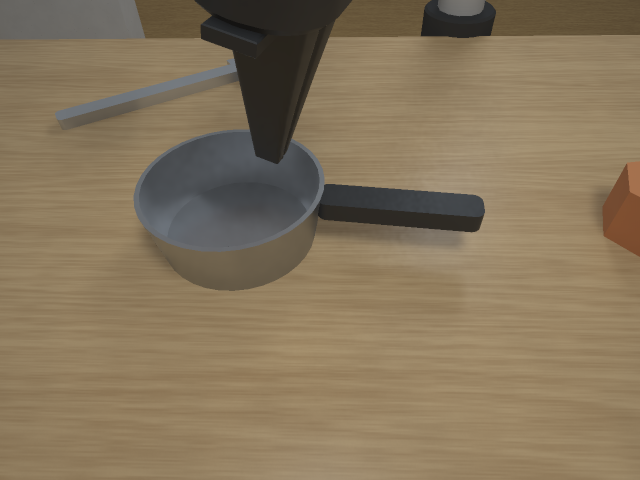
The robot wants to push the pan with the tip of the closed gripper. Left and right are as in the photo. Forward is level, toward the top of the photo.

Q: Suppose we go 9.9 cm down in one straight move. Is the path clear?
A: No
